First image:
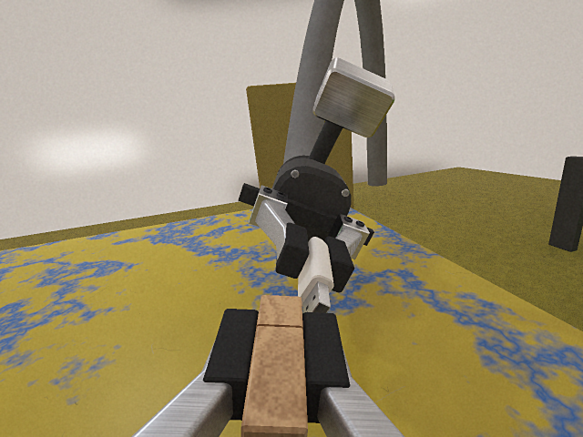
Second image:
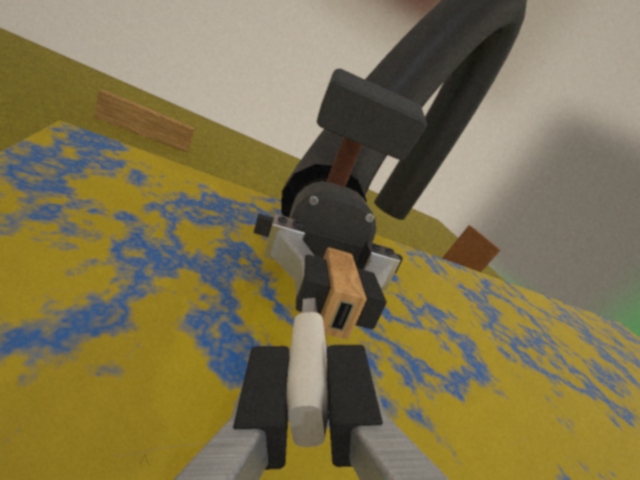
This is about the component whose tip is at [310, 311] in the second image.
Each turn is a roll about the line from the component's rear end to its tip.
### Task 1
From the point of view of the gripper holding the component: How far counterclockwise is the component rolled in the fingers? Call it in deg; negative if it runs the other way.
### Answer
6
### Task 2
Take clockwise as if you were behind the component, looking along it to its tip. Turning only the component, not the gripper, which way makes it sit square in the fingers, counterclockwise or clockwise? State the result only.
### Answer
Clockwise
